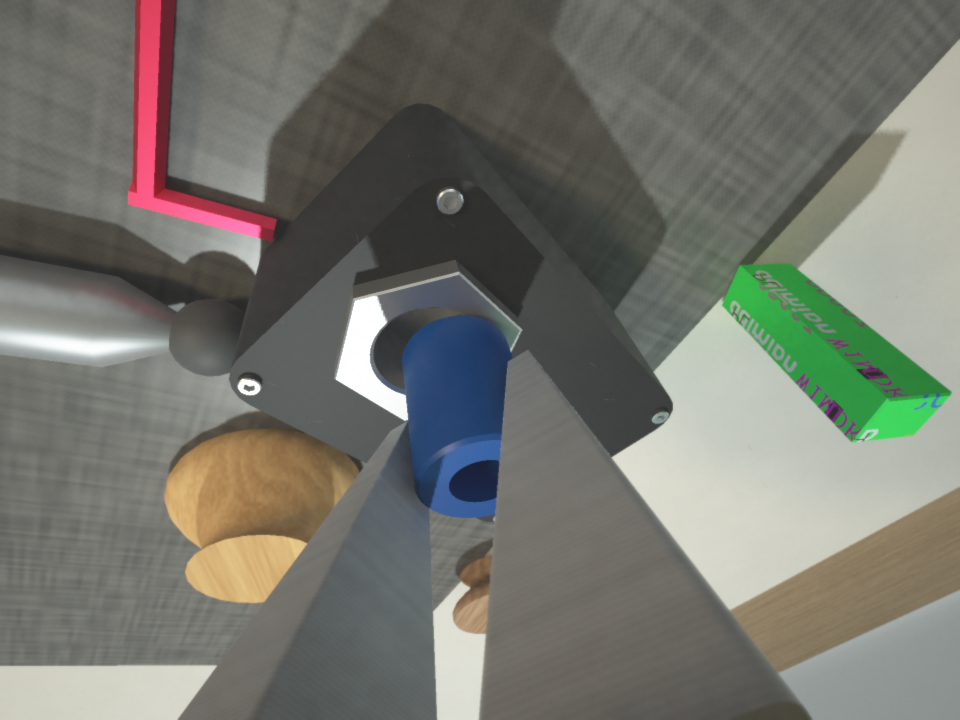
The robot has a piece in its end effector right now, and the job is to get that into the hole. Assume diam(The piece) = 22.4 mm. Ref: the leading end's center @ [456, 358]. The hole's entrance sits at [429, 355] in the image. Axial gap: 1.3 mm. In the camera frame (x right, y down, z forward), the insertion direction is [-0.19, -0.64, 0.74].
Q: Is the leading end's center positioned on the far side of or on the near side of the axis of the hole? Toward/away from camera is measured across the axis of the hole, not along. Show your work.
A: Leading end at [456, 358], hole at [429, 355]
Gap along the axis ≈ 1.3 mm
Pushed straight in, it lands at [455, 354]
Its miss has a component of 4.9 px to the far side
Scale that way ≈ 3.64 px/mm
Offset = 4.9 / 3.64 = 1.3 mm
Answer: far side

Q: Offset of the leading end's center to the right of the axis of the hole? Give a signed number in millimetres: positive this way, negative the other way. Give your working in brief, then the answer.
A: Leading end at [456, 358], hole at [429, 355]
Gap along the axis ≈ 1.3 mm
Pushed straight in, it lands at [455, 354]
Its miss has a component of 25.9 px right
Scale that way ≈ 4.81 px/mm
Offset = 25.9 / 4.81 = 5.4 mm
Answer: 5.4

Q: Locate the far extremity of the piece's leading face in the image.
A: [462, 395]

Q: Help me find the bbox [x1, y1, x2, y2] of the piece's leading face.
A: [402, 315, 508, 397]

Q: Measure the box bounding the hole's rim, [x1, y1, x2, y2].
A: [373, 310, 482, 394]

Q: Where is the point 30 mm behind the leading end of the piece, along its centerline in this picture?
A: [482, 478]

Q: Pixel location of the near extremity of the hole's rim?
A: [419, 311]

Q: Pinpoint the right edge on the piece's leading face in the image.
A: [508, 348]

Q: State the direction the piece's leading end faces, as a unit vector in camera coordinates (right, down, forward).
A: [-0.18, -0.66, 0.73]

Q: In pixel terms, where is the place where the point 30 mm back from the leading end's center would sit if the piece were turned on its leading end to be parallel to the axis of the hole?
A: [483, 476]
